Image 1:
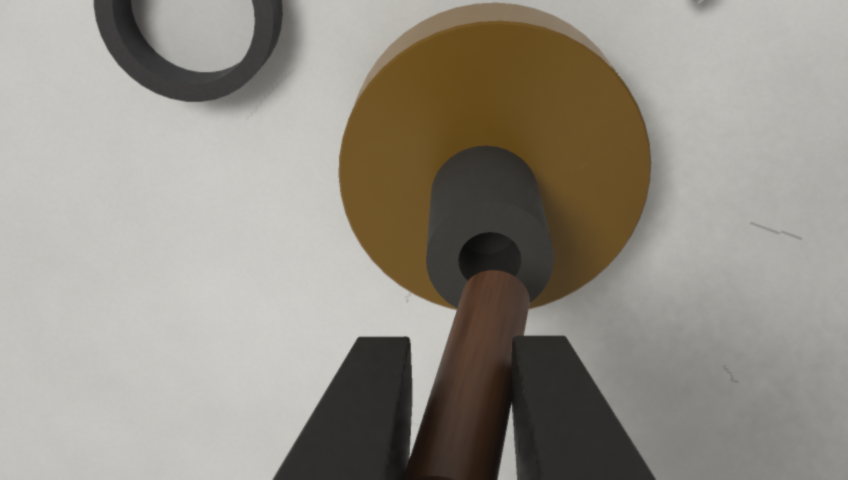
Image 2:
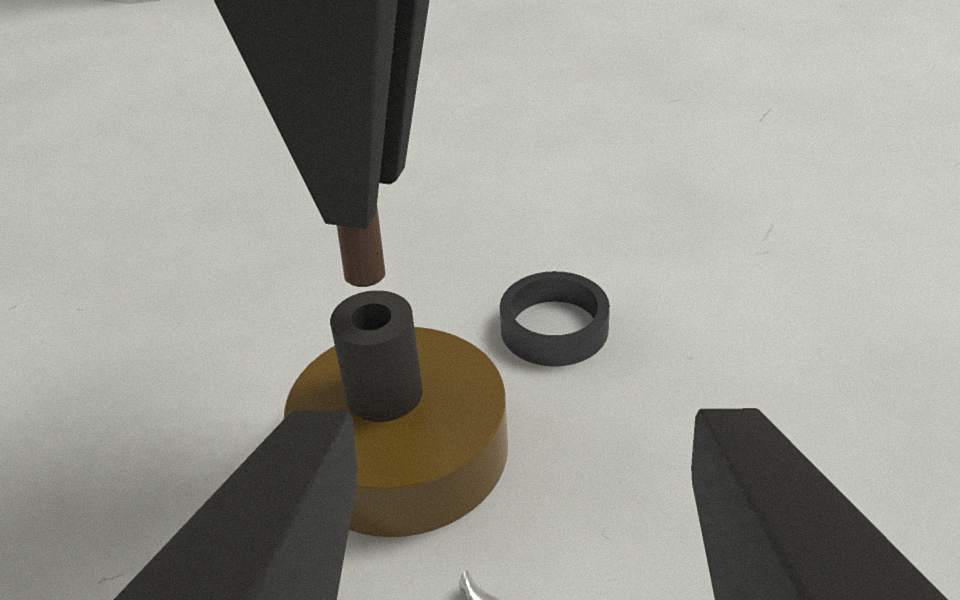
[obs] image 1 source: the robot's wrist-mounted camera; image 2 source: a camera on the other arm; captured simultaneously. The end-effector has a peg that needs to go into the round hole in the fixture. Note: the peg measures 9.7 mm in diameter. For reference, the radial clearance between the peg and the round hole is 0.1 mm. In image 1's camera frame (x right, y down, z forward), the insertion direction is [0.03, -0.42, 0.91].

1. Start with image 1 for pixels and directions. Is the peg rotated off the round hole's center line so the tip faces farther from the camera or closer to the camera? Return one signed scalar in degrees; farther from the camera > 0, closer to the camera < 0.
-2

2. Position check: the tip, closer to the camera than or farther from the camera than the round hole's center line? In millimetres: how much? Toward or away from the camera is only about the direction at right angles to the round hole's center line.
Closer, 0.4 mm

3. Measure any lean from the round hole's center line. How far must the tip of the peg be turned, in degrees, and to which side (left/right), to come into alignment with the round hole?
10 degrees, left

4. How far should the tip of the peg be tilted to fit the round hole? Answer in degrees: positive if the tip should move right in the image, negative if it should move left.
-10°
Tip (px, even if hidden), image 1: (496, 296)
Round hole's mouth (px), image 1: (489, 260)
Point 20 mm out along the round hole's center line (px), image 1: (495, 326)
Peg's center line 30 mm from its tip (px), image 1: (461, 435)
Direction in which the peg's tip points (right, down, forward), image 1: [0.21, -0.47, 0.86]
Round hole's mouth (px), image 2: (371, 316)
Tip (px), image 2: (365, 278)
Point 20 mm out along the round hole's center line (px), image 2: (360, 251)
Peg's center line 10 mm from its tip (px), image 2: (360, 240)
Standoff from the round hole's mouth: 12.4 mm
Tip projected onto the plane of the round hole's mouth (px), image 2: (372, 318)
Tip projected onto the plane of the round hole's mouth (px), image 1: (493, 258)

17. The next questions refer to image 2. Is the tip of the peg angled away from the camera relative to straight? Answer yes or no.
no

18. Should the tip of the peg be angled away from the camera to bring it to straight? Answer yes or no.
yes
